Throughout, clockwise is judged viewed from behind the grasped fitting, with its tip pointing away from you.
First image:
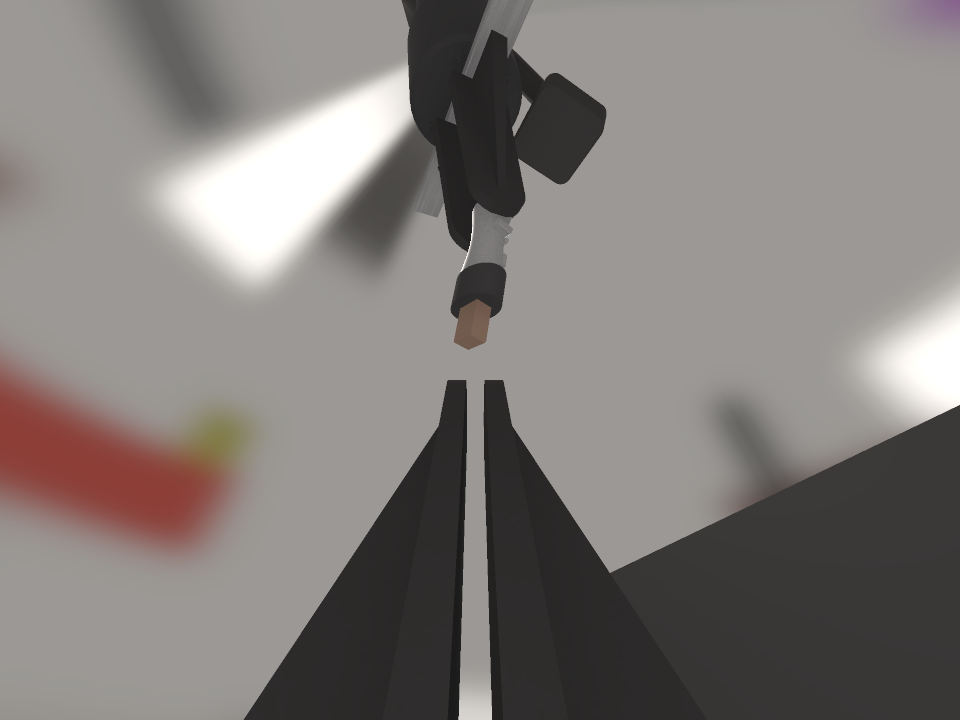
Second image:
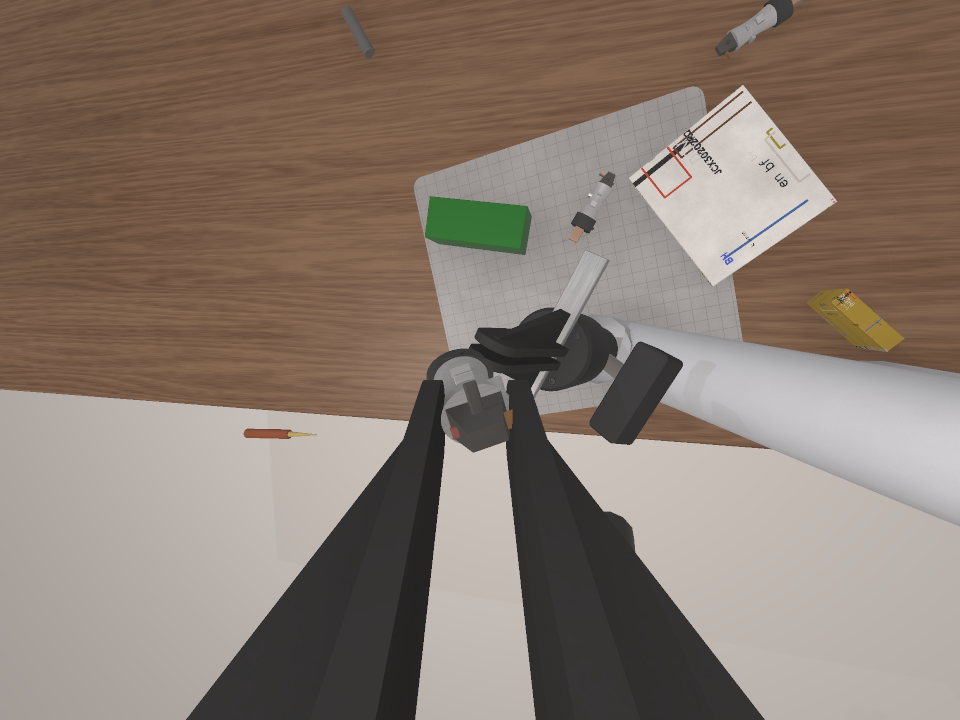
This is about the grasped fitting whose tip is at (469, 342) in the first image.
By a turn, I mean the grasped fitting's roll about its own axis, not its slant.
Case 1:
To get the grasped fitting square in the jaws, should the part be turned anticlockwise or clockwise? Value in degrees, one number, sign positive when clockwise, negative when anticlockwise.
17
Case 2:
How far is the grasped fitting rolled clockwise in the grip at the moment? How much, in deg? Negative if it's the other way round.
-17
